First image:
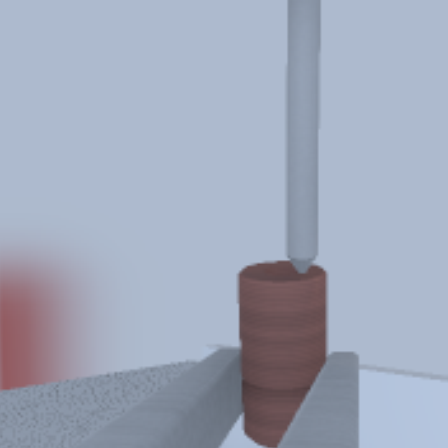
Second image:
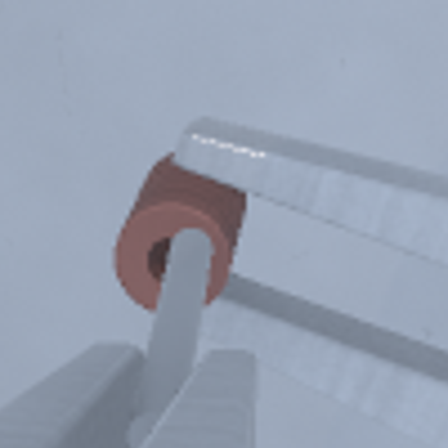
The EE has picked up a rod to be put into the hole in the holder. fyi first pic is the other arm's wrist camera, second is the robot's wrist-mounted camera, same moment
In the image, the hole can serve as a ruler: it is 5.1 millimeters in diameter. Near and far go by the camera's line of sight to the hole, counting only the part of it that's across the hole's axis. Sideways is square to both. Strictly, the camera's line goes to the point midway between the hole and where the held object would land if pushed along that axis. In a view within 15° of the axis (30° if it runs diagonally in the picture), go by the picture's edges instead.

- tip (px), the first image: [301, 272]
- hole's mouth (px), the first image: [282, 271]
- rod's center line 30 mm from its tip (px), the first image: [303, 44]
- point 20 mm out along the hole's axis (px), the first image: [280, 121]
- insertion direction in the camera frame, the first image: [-0.02, 0.95, 0.30]
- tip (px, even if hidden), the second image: [193, 240]
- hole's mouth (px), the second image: [171, 261]
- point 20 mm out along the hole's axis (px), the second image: [146, 331]
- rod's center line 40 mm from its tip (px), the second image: [163, 393]
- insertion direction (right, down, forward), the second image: [-0.01, -0.31, 0.95]
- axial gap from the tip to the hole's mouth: 0.2 mm
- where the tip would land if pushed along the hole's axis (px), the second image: [193, 240]
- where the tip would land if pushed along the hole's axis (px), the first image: [301, 274]
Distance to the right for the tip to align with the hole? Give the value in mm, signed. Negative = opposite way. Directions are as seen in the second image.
-1.3
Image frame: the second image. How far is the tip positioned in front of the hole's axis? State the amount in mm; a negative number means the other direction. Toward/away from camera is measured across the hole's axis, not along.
2.9
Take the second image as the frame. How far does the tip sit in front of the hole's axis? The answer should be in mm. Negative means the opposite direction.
2.9
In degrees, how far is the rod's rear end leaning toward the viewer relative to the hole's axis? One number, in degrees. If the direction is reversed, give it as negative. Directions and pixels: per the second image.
1
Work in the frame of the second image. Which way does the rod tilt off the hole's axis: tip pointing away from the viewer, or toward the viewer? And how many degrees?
away, 1°
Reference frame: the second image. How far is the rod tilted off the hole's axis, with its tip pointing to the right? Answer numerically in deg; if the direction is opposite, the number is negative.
-2
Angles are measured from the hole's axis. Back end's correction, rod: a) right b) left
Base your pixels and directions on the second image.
b
